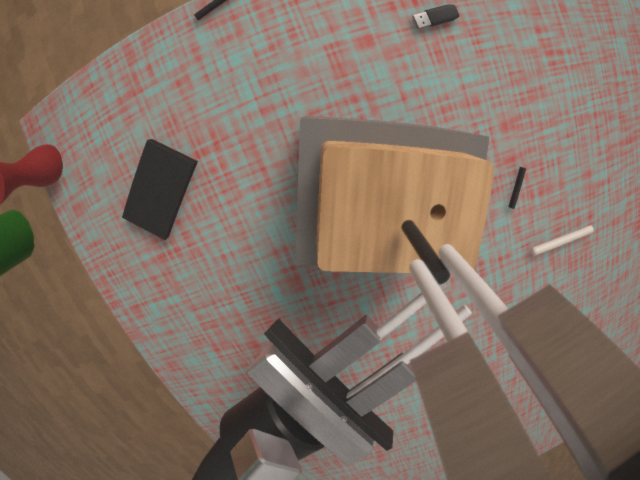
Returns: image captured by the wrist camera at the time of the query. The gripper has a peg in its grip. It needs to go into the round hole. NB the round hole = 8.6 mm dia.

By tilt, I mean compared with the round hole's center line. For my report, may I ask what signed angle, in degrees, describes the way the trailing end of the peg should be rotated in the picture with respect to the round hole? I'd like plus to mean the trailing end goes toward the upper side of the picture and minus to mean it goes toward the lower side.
+9°
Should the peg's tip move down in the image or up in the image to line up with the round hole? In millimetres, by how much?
up, 5 mm
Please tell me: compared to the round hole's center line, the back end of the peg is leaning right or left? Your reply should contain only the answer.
right
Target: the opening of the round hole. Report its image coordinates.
[438, 212]
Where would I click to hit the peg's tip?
[407, 226]
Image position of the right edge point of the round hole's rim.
[445, 212]
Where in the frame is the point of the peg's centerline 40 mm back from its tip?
[441, 276]
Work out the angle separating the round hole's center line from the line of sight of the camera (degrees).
27°
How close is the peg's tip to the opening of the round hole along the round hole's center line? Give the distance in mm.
7 mm
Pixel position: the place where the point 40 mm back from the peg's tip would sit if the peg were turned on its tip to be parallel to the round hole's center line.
[436, 262]
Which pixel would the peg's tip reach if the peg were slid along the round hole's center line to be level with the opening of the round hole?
[403, 221]
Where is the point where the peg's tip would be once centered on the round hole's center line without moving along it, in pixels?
[443, 216]
